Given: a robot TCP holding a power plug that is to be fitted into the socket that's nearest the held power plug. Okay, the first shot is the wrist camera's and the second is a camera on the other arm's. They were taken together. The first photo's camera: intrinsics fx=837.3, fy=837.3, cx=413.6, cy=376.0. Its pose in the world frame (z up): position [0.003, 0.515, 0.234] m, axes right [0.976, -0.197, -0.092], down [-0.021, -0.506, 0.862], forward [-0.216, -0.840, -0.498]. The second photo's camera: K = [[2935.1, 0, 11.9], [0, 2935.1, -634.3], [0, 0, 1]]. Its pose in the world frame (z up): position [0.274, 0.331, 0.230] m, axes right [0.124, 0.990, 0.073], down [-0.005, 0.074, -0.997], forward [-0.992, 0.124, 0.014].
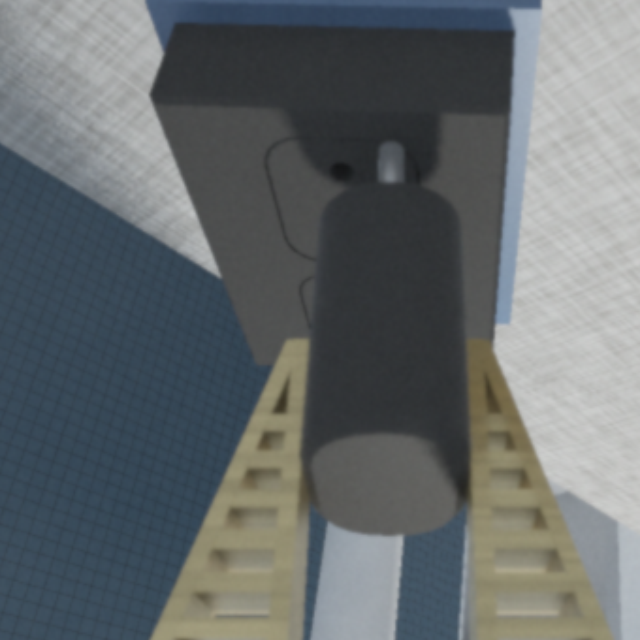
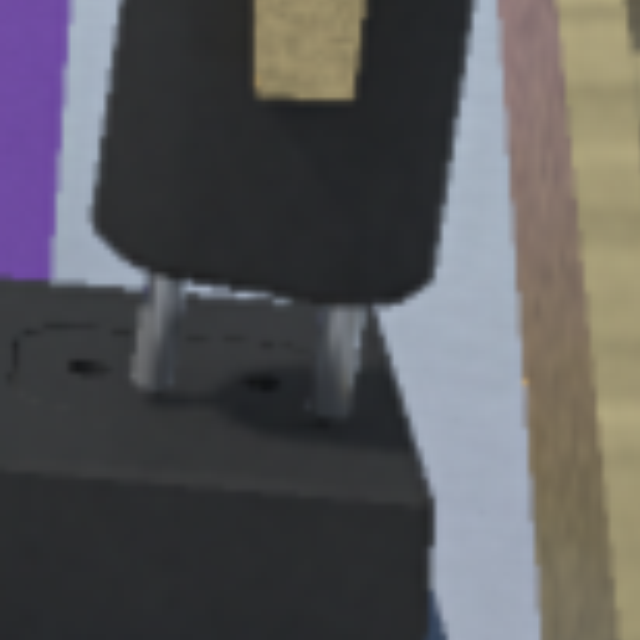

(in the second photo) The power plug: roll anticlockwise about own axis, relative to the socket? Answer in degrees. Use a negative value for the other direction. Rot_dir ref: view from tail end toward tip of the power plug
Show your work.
Across its tip, its midline runs from (132, 382) to (347, 417)
Matched to the socket, that would run from (131, 384) to (347, 415)
So it's rolled about 2° clockwise
Answer: -2
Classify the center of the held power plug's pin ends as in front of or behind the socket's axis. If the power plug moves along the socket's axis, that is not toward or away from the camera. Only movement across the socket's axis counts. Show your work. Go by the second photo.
The second photo: tip at (239, 400), socket at (174, 375)
The first photo: tip at (392, 189), socket at (347, 207)
Let g be the gap along the axis, d the offset away from the second photo's camera, and s the offset to the right in the second photo
s ≈ 7.1 mm
In the second photo it looks -1.9 mm out along the axis: 0.95 g + 0.31 d = -1.9
In the first photo it looks 7.7 mm across the axis (right is positive): -0.99 d - 0.17 s = 7.7
Solving: g = 0.9 mm, d = -9.0 mm
Answer: In front
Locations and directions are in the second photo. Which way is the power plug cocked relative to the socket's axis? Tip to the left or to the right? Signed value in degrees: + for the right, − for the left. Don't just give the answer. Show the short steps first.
Tip at (239, 400)
30 mm back along its center line: (278, 128)
If it were straight, that would be at (259, 119)
The difference has a component of 18.7 px to the right
At about 9.45 px/mm, that's 18.7 / 9.45 = 2.0 mm
Its tail end leans asin(2.0 / 30) = 4° that way, so its tip points to the left
Answer: -4
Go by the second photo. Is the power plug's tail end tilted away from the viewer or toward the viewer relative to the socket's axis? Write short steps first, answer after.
If it were straight, the power plug would be seen about 72° from end-on
It's seen about 67° from end-on
Its tail end leans 72 - 67 = 5° toward the viewer, so its tip points away from the viewer
Answer: Toward
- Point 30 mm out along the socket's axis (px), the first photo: (325, 335)
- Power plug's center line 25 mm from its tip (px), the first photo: (390, 292)
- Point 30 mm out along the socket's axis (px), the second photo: (194, 102)
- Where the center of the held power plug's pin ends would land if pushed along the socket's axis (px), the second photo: (238, 409)
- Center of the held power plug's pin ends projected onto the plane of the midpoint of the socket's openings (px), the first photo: (393, 185)
